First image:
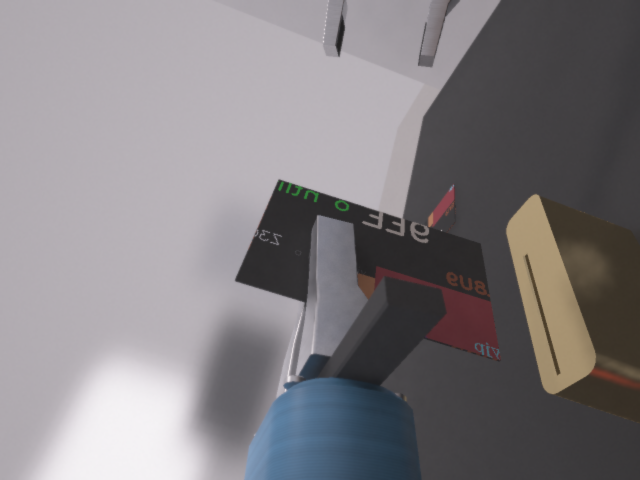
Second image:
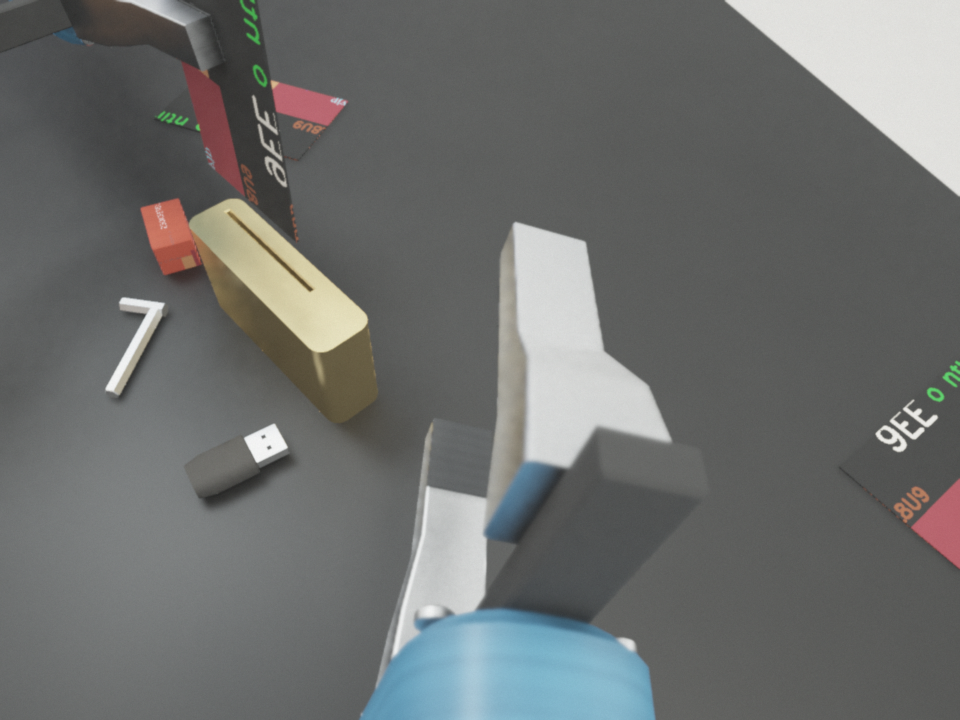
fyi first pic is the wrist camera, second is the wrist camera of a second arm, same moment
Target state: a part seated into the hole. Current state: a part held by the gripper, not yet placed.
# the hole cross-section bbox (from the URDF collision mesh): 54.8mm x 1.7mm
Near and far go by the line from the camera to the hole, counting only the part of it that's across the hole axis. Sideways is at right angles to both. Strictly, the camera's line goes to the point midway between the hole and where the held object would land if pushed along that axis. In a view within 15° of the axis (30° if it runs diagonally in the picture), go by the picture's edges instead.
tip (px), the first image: [489, 294]
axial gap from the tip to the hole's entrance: 20.5 mm
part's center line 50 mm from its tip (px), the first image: [357, 253]

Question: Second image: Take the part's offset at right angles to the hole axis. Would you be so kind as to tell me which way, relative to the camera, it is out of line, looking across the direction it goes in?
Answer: Away from the camera
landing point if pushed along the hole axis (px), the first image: [540, 312]
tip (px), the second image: [252, 201]
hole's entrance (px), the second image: [268, 248]
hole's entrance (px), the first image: [538, 306]
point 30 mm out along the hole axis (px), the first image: [464, 280]
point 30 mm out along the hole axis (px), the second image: [250, 184]
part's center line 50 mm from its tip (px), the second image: [222, 69]

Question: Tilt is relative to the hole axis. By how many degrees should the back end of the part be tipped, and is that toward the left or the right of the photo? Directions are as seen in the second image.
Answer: 2°, toward the left.

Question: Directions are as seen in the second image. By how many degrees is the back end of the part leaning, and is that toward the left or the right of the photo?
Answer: 2°, toward the right.
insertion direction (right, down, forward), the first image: [0.94, 0.33, 0.08]
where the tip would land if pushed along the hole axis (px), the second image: [264, 244]

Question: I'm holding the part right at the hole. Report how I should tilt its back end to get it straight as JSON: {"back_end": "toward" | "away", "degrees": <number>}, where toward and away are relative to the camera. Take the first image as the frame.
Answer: {"back_end": "toward", "degrees": 2}

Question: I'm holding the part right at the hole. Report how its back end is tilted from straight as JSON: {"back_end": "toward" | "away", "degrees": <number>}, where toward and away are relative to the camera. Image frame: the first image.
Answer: {"back_end": "away", "degrees": 2}
